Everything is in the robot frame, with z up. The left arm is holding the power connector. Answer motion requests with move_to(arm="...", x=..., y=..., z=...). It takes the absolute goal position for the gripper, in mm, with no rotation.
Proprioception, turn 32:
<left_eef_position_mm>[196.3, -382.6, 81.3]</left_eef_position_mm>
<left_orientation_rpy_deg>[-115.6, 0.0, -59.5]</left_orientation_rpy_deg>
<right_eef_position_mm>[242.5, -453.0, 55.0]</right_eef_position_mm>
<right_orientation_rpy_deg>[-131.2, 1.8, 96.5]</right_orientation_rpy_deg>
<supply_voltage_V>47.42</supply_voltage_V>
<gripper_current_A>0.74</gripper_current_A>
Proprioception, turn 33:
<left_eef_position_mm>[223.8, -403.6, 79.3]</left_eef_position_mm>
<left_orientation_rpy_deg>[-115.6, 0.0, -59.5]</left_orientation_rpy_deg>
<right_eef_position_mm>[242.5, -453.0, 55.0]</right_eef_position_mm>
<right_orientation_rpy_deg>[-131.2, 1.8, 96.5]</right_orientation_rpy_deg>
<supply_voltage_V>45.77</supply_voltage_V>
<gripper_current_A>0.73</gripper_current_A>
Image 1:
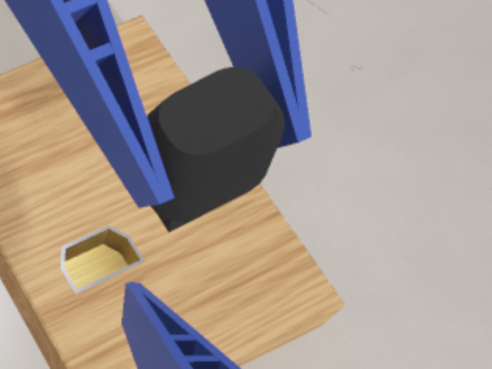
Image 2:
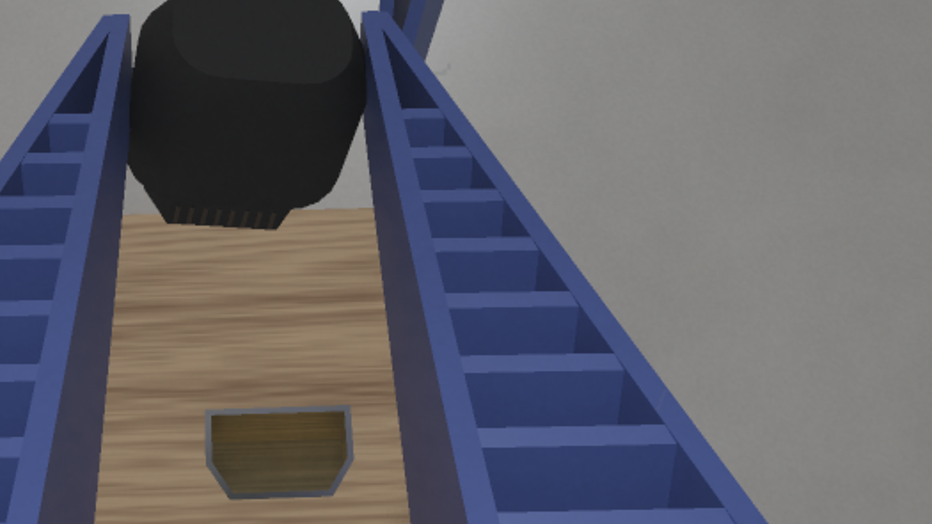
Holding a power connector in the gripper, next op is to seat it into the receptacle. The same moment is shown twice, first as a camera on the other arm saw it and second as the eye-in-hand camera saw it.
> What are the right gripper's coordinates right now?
[242.5, -453.0, 55.0]
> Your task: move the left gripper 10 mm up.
move_to(arm="left", x=223.8, y=-403.6, z=89.3)
